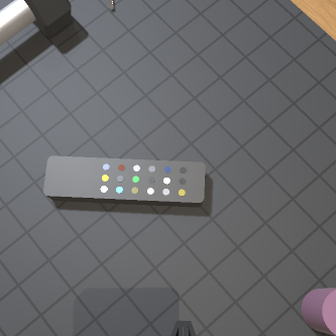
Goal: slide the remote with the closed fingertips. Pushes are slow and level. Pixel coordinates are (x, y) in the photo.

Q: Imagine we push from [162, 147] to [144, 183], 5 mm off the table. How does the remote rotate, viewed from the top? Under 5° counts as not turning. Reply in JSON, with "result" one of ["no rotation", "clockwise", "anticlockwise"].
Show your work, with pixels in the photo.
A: In the photo, it goes mostly down.
The center of mass is at [125, 181].
The push's line passes right of the center of mass.
Pushing down, right of the center of mass, turns it clockwise.
Answer: {"result": "clockwise"}
